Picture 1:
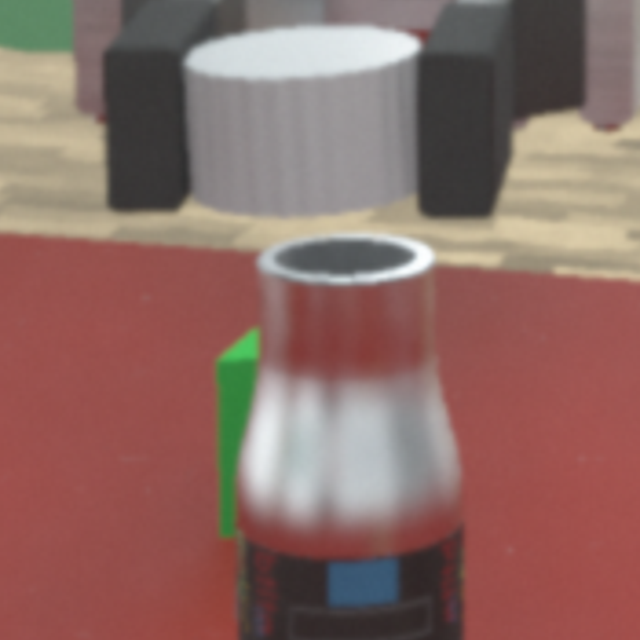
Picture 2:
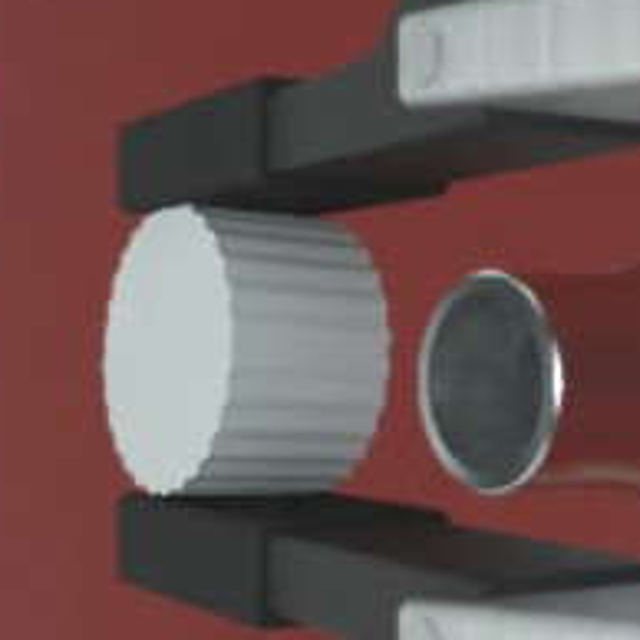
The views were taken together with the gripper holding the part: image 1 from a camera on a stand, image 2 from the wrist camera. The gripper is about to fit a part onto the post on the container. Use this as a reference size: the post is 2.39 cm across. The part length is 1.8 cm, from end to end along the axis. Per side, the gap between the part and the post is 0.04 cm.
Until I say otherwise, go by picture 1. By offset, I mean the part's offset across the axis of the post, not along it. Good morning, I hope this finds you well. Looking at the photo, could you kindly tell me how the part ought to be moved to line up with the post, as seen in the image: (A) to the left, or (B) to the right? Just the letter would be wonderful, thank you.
B
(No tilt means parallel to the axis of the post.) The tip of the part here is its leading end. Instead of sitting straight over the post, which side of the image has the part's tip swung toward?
Right
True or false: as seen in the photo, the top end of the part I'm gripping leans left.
True
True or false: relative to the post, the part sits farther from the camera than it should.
False
